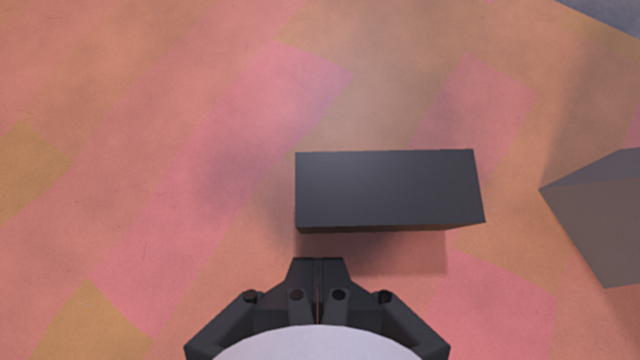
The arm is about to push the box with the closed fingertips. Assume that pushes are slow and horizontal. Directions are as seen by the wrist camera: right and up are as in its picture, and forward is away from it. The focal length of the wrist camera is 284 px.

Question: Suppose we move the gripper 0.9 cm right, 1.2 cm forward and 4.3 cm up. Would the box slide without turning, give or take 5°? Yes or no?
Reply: No
